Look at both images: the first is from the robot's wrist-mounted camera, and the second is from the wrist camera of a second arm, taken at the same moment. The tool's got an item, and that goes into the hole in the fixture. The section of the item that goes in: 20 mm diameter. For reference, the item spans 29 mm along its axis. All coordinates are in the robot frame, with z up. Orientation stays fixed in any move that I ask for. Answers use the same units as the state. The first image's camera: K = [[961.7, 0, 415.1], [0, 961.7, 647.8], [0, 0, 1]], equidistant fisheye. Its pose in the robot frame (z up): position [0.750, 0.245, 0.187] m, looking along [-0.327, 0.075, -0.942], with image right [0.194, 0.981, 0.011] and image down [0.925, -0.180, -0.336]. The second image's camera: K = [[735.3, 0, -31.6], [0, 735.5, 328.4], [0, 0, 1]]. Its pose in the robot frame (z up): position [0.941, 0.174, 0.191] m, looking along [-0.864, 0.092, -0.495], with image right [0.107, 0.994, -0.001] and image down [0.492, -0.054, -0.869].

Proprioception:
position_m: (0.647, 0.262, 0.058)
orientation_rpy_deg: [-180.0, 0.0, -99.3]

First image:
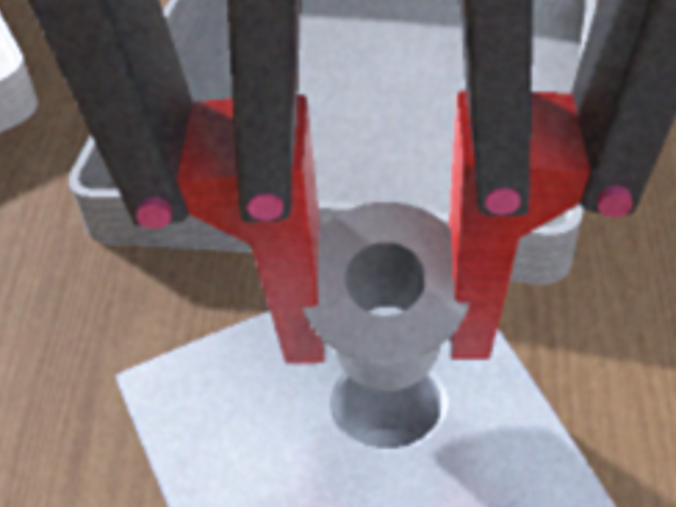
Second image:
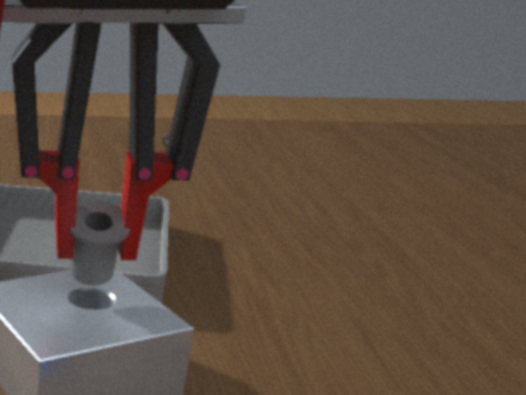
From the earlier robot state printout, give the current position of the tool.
(0.647, 0.262, 0.058)

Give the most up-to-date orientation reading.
[-180.0, 0.0, -99.3]

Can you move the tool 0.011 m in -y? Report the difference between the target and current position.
(0.000, -0.011, 0.000)
